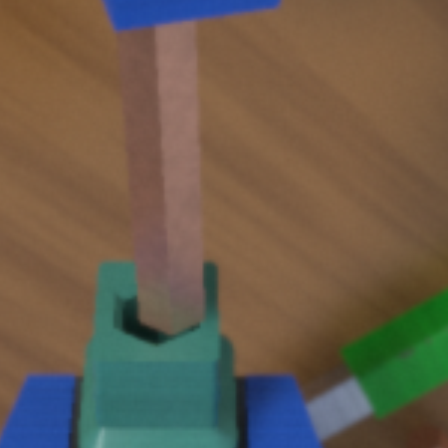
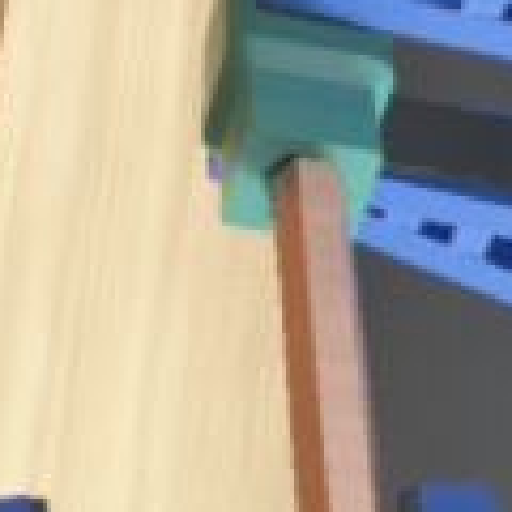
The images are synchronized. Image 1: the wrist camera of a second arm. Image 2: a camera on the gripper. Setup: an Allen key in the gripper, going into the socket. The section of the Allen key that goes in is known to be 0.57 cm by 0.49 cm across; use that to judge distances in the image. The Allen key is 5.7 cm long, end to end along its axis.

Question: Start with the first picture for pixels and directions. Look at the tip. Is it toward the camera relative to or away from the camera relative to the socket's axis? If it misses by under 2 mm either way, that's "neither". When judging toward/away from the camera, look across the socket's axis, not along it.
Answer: neither
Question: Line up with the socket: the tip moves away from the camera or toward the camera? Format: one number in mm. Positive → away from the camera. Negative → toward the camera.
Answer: 0.3
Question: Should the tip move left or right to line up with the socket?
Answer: left
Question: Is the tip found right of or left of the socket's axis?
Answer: right
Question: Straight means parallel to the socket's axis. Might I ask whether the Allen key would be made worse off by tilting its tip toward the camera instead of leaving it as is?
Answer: No
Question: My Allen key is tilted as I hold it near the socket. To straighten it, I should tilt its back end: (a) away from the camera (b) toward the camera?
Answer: a
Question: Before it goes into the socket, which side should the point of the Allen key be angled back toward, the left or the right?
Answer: It should be angled back toward the left.
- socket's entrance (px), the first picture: (156, 309)
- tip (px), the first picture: (172, 309)
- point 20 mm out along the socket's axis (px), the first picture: (152, 105)
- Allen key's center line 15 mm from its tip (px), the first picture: (164, 167)
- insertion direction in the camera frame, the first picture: [0.00, 0.78, 0.63]
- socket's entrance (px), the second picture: (300, 189)
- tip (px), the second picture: (307, 180)
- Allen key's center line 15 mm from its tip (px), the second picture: (322, 326)
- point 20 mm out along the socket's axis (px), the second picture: (309, 382)
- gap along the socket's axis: 0.3 mm
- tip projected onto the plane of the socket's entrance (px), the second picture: (307, 178)
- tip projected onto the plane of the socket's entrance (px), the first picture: (172, 312)
